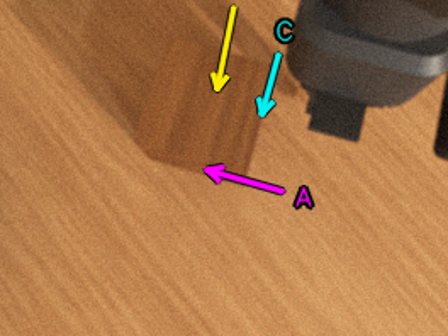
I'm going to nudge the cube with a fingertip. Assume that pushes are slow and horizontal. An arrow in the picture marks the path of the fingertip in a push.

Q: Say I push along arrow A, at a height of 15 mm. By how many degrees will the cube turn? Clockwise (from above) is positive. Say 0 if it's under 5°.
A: 25
